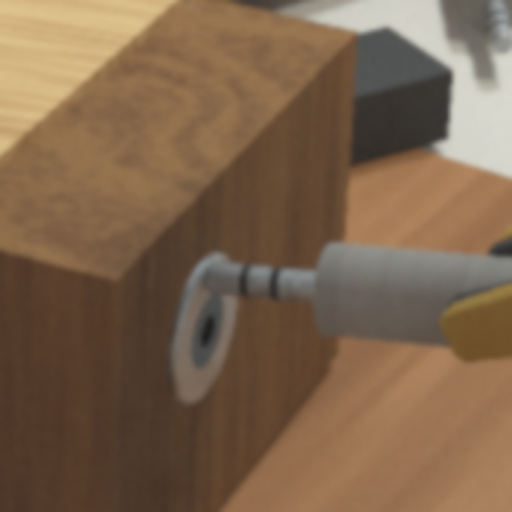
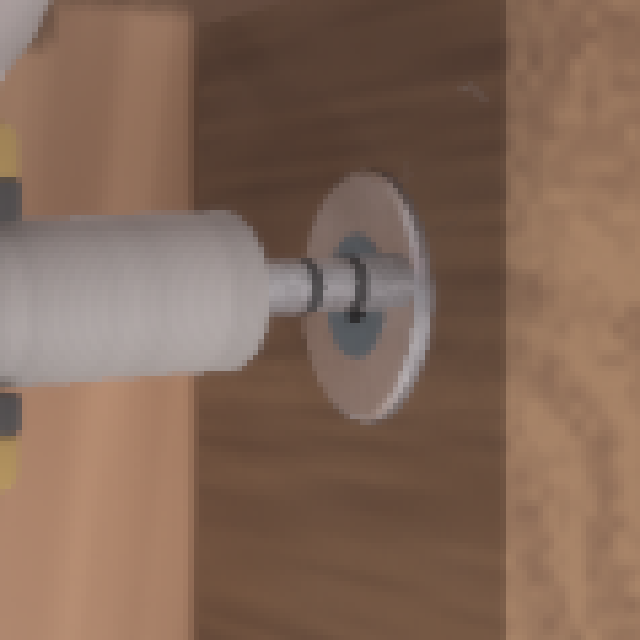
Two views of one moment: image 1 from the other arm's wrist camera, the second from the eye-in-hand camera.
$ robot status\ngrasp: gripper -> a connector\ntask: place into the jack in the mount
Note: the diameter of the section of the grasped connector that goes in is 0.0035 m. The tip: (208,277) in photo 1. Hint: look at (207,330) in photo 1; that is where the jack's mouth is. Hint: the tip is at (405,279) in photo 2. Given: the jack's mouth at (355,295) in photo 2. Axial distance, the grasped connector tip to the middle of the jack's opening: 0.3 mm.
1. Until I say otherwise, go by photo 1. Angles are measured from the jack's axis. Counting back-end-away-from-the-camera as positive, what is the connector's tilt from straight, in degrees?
-1.9 degrees

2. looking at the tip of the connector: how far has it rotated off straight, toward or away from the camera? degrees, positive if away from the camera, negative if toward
+1.9°

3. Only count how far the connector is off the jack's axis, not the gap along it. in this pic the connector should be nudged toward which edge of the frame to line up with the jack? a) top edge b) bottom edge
b

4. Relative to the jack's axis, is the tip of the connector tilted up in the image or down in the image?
down

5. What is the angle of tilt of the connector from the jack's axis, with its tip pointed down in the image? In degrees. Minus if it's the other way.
8.5

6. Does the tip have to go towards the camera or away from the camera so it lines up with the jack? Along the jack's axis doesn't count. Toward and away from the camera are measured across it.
away

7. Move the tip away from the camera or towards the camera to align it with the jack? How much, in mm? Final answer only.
away, 4.9 mm
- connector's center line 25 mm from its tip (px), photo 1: (426,298)
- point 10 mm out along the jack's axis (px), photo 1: (290,353)
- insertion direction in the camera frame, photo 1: [-0.91, -0.21, 0.36]
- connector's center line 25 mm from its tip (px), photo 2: (70,299)
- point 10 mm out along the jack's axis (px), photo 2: (222,295)
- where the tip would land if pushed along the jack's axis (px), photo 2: (409,279)
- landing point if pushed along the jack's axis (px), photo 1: (205,276)

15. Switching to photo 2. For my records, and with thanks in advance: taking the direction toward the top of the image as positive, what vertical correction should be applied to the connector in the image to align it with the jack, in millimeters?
-1.1 mm

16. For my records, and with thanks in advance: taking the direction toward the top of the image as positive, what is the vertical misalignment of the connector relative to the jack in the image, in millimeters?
+1.1 mm
